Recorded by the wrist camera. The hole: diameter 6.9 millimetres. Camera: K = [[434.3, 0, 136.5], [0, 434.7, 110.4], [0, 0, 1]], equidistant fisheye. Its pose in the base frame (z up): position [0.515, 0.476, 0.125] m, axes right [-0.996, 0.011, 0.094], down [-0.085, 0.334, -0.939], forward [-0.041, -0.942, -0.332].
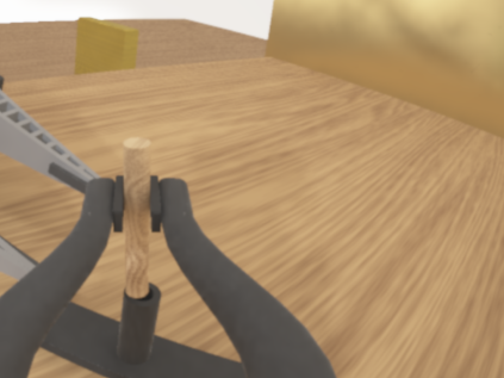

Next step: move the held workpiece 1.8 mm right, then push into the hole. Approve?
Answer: No. Tilt the held workpiece's back end 5.3° right, pivoting on its tip. Then make that move, and guide it straight in.

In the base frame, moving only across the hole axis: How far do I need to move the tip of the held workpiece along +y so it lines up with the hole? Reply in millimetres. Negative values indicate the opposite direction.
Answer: -0.2

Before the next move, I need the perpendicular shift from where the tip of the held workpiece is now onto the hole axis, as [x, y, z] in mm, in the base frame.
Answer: [-1.8, -0.2, 0.0]

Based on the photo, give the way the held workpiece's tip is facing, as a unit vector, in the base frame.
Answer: [-0.09, 0.00, -1.00]

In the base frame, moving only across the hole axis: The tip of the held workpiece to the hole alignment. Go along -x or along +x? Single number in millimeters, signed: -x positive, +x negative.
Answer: 1.8

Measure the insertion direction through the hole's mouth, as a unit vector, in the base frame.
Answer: [0.00, 0.00, -1.00]
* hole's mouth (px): [142, 293]
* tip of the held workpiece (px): [137, 290]
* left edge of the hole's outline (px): [131, 291]
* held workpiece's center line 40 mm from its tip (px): [137, 172]
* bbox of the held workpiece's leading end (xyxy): [125, 282, 148, 297]
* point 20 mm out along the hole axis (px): [149, 240]
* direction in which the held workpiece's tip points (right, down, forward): [0.00, 0.94, 0.34]
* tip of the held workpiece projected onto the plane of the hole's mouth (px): [136, 293]
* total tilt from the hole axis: 5.4°
